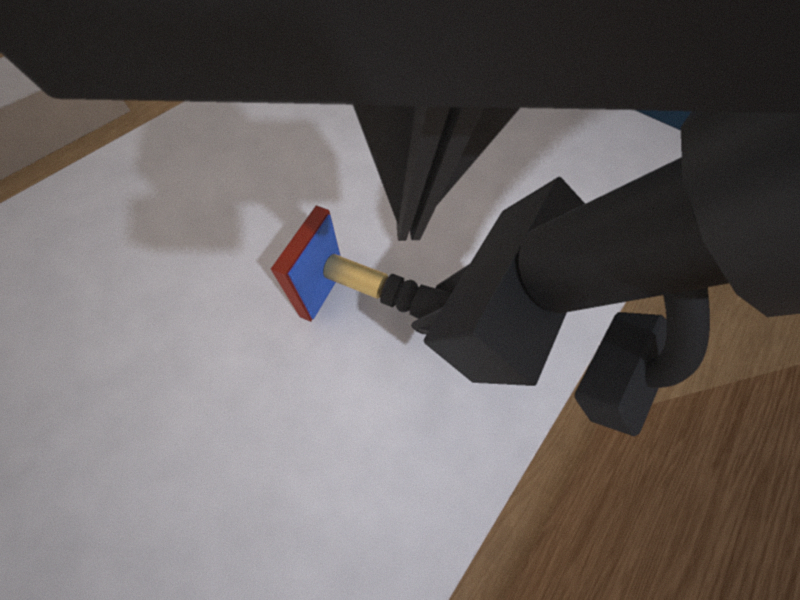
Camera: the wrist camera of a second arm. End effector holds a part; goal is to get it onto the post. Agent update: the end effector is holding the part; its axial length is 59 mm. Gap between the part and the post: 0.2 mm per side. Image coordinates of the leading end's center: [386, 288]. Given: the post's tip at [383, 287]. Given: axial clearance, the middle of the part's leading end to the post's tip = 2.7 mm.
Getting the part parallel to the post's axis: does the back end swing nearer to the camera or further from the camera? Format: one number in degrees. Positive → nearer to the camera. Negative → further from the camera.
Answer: 0
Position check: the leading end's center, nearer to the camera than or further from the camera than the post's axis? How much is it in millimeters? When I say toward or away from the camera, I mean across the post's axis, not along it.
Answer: Unclear from this view: probably between 13.0 mm nearer and 3.0 mm further. A closer look or another angle would help.
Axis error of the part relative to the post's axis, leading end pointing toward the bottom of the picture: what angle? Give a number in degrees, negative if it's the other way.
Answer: 0
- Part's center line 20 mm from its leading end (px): [408, 296]
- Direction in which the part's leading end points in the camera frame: [-0.92, -0.36, 0.17]
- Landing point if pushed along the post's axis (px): [383, 287]
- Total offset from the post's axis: 0.1 mm
